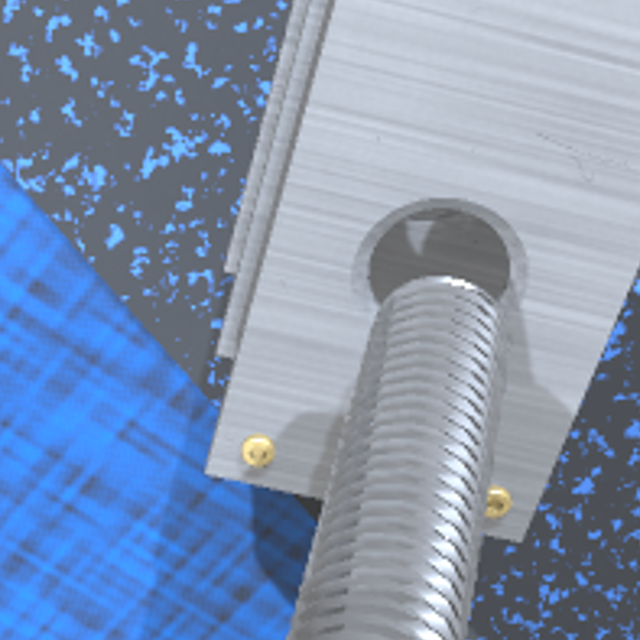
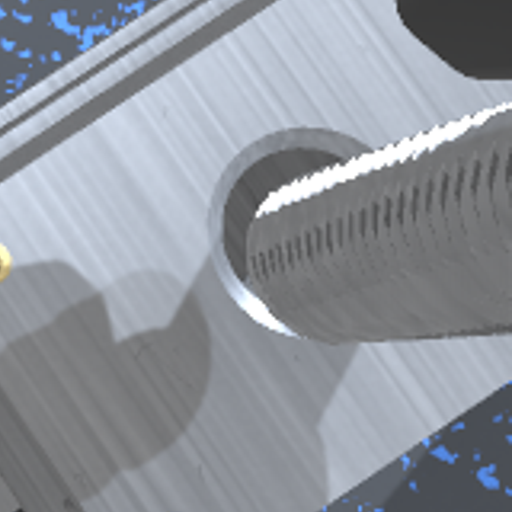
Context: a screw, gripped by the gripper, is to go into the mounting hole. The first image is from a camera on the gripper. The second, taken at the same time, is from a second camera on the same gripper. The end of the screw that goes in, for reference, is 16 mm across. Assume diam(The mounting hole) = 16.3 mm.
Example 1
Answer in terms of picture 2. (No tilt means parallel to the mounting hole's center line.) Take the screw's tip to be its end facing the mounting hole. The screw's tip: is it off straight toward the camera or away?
Away, by 7°.
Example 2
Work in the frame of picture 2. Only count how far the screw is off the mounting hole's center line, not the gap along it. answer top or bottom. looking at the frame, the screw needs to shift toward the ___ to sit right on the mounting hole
top
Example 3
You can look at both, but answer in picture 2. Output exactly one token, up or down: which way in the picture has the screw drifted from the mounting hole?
down
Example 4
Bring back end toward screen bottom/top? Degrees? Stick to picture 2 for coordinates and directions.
Toward screen bottom, 5°
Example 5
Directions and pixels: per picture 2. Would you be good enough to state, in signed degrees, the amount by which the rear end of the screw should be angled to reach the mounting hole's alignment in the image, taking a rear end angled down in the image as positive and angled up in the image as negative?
+5°
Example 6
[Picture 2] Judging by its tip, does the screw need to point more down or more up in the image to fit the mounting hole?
up
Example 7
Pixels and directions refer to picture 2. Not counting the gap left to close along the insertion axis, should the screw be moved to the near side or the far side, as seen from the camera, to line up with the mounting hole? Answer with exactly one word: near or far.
far
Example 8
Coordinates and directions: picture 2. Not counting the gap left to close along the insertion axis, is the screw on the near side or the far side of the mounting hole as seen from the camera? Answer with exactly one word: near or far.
near
